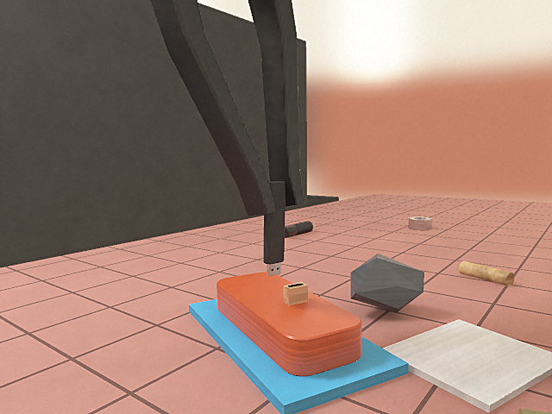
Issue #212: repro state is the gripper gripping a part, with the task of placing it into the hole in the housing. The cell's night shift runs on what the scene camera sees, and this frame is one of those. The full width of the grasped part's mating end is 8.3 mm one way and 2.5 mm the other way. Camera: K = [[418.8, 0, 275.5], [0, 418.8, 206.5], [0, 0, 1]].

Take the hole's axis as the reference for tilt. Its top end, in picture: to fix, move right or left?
left
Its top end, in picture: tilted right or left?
right
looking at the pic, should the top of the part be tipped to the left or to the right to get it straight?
left
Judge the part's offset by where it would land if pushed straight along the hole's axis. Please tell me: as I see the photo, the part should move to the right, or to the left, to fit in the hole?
To the right
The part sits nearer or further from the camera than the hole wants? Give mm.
Nearer, 4.6 mm.
